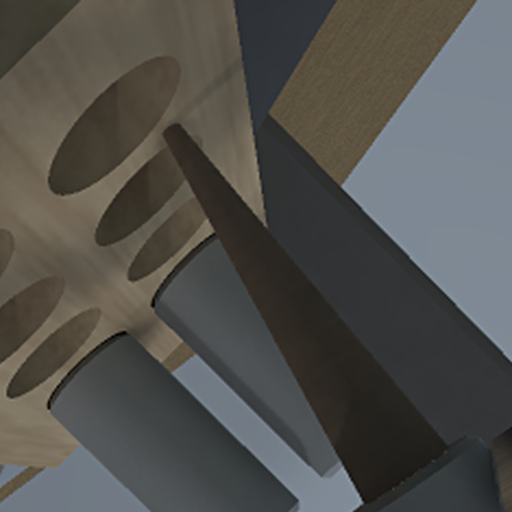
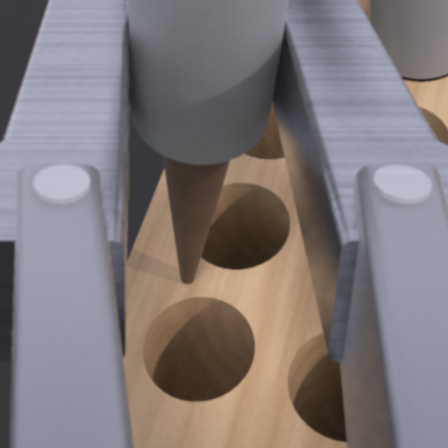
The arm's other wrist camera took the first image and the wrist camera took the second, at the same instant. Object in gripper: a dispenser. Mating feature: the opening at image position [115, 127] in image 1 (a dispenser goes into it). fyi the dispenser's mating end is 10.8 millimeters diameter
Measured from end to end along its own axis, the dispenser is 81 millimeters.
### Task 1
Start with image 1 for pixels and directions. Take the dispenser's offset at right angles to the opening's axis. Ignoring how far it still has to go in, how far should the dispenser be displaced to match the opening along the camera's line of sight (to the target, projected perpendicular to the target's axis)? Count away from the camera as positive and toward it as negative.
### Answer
-11.1 mm
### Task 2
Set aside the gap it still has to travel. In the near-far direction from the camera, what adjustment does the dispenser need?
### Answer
Move it nearer the camera.
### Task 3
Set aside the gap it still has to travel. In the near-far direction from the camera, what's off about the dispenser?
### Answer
It's too far from the camera.
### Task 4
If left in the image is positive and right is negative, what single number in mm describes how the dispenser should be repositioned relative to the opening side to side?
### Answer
+3.7 mm
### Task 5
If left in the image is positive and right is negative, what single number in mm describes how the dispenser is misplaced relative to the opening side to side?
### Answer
-3.7 mm
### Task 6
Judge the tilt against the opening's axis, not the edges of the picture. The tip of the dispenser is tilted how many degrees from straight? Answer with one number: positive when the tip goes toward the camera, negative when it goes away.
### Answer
-1.6°
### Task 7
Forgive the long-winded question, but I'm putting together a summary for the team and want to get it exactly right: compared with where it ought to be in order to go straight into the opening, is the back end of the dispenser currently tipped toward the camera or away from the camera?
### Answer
Toward
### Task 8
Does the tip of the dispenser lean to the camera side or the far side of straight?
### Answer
It leans to the far side, by 1.6°.
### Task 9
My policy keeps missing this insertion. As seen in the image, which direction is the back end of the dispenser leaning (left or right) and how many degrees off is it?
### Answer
Left, 10.7 degrees
